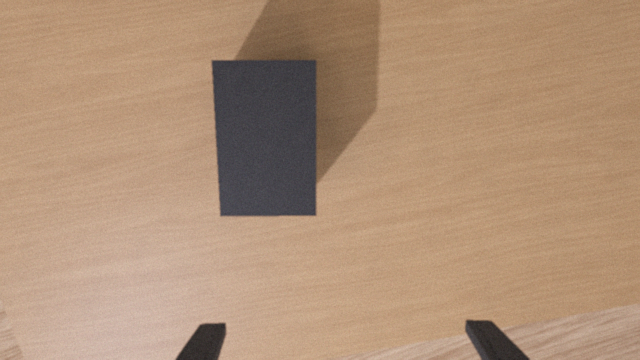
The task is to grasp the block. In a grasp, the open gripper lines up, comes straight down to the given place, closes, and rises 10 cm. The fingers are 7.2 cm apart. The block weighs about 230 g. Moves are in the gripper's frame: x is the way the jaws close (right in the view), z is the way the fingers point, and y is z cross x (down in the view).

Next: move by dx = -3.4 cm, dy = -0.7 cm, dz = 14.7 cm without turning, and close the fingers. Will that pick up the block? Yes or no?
Yes

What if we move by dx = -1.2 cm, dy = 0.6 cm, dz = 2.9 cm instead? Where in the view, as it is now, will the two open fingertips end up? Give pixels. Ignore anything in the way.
(209, 298) and (404, 296)

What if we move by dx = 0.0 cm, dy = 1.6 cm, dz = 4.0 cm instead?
(246, 307) and (428, 305)

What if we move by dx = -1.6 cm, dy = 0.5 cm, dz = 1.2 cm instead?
(184, 320) and (402, 317)
